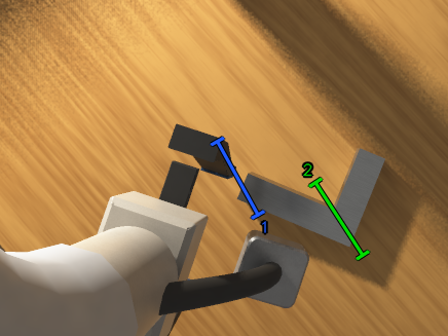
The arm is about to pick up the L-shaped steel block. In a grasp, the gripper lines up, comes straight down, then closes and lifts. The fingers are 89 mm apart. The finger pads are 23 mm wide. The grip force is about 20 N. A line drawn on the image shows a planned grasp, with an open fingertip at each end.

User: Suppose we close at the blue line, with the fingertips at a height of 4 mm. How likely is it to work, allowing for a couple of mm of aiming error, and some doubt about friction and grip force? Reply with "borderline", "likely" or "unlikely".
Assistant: unlikely
